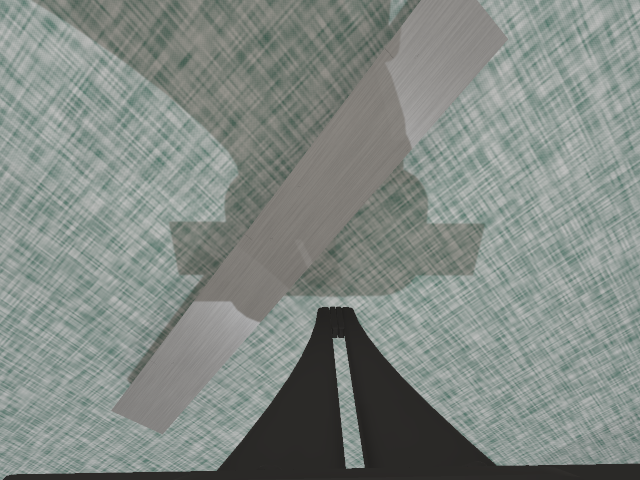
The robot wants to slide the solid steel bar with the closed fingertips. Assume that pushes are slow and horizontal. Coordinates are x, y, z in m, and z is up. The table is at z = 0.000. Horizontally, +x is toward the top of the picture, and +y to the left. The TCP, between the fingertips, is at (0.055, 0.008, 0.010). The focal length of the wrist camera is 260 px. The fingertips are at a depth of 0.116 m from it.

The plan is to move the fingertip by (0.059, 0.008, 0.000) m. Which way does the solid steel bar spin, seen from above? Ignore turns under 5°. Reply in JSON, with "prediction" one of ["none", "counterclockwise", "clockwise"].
{"prediction": "counterclockwise"}
